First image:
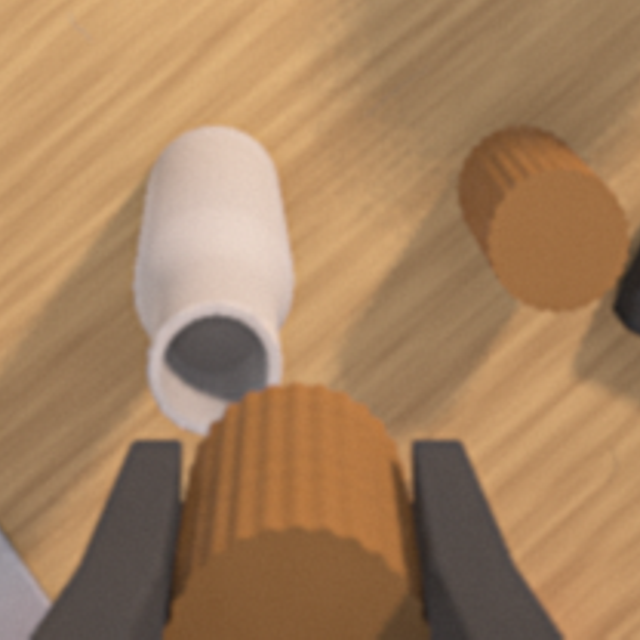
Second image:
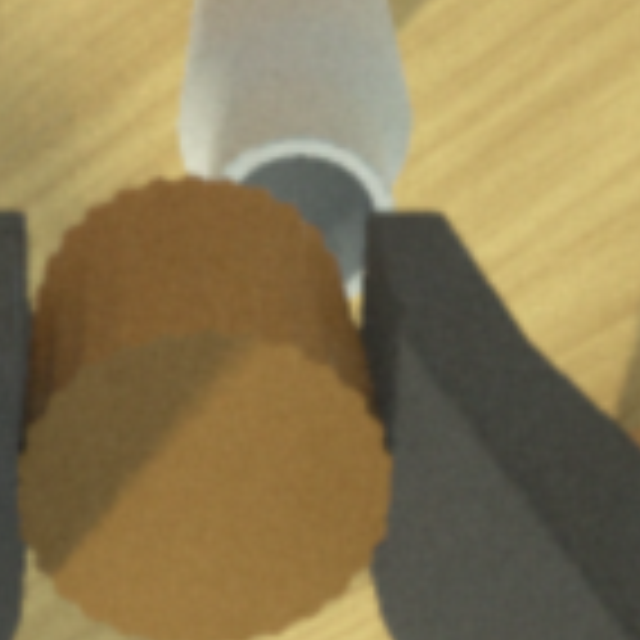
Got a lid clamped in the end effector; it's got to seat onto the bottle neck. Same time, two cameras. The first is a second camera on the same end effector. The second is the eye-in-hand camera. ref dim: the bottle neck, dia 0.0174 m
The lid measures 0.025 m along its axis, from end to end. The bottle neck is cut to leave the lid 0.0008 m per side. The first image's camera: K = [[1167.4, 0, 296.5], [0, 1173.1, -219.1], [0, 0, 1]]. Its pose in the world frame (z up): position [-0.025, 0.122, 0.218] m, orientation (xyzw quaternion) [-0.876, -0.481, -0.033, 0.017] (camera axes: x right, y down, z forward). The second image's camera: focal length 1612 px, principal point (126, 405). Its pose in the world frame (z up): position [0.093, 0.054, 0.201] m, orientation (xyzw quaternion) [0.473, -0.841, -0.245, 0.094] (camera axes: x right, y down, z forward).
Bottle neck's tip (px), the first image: (215, 369)
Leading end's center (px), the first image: (297, 492)
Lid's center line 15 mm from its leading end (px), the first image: (297, 585)
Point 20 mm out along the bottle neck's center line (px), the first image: (216, 458)
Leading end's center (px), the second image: (190, 321)
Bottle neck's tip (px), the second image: (298, 228)
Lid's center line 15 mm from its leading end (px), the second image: (197, 419)
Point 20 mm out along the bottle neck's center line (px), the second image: (303, 330)
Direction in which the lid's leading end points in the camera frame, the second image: [0.00, -0.50, 0.86]
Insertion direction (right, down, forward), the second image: [0.07, -0.50, 0.86]
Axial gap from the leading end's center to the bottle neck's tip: 23.4 mm
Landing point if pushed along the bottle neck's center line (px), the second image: (200, 202)
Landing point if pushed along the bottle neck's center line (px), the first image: (283, 383)
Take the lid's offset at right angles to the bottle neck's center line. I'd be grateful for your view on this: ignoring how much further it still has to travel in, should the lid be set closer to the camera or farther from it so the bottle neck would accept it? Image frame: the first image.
closer
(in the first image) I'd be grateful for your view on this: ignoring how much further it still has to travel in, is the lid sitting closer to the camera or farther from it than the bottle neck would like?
farther
